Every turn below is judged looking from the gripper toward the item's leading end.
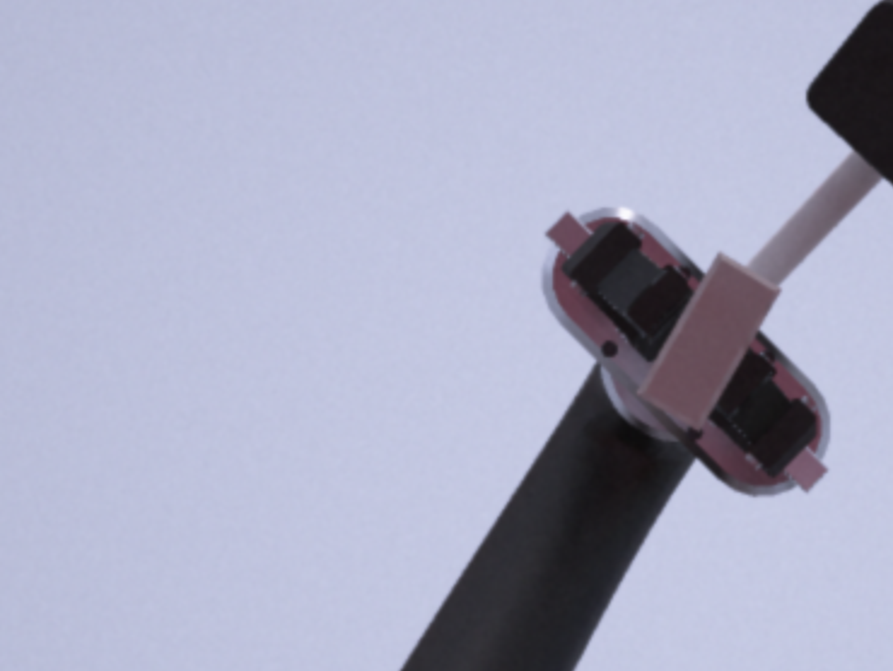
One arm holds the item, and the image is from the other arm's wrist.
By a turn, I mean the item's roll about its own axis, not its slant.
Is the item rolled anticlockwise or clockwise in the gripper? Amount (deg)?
clockwise, 14°

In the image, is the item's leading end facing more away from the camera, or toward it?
toward

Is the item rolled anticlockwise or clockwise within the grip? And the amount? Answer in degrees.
clockwise, 14°
